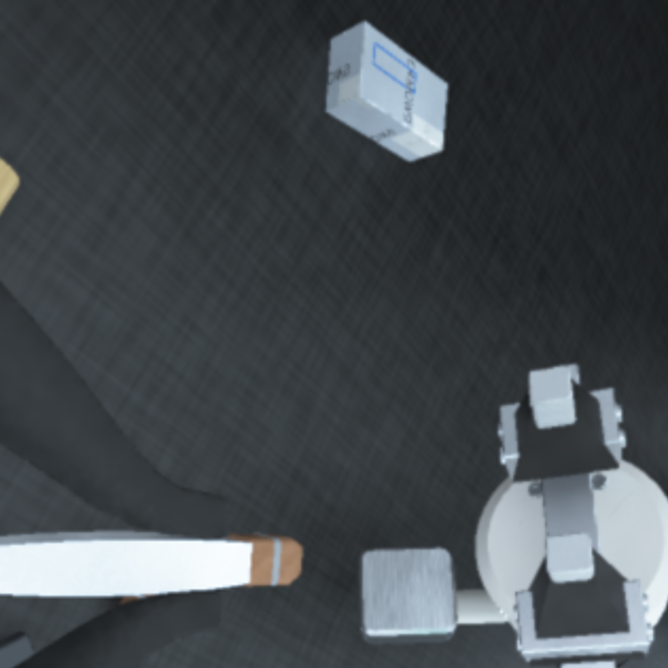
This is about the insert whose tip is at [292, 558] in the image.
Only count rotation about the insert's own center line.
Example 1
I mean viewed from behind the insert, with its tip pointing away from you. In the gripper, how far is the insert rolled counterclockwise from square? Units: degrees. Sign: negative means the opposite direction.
-7
